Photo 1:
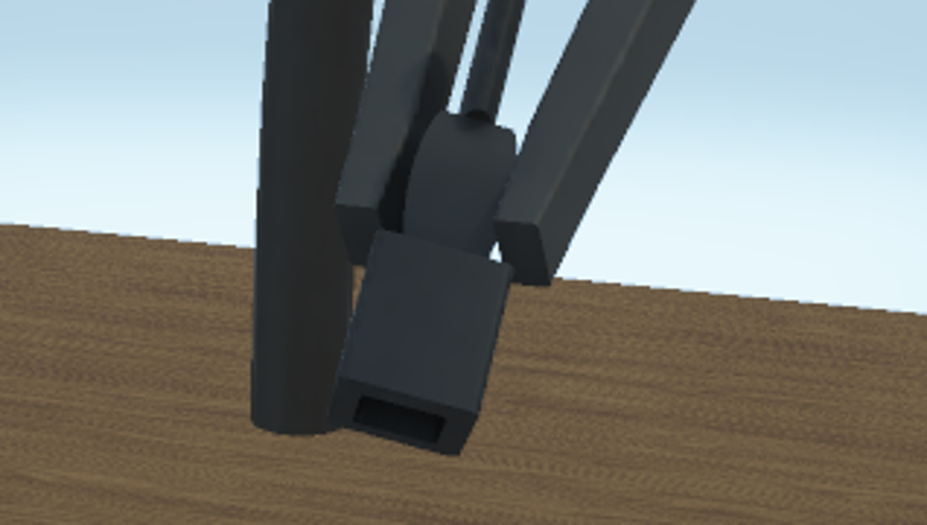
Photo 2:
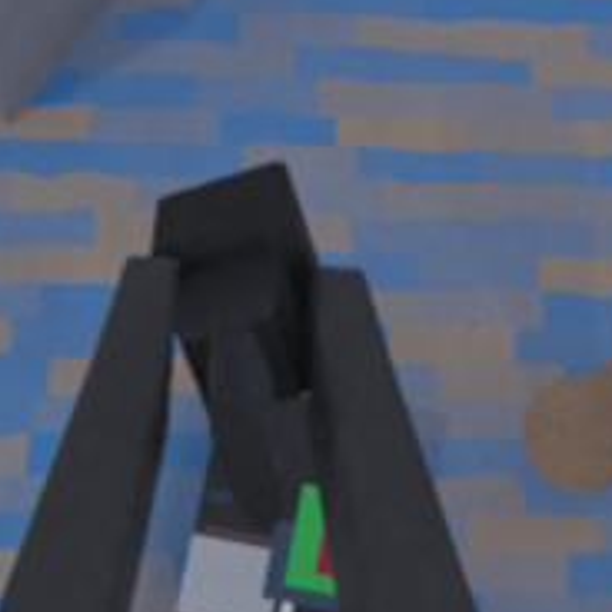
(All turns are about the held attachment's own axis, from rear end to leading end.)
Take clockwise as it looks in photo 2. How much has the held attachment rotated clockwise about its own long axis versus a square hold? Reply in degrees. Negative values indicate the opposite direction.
-22.2
